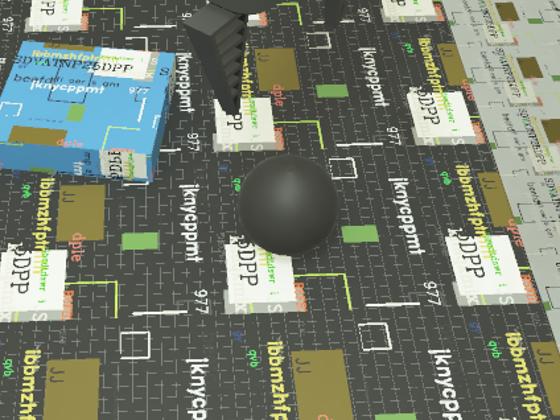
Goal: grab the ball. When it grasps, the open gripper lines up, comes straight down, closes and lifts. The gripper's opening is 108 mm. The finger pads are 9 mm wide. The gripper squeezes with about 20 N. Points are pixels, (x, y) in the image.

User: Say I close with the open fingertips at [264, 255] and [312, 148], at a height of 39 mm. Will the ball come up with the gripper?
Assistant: Yes.
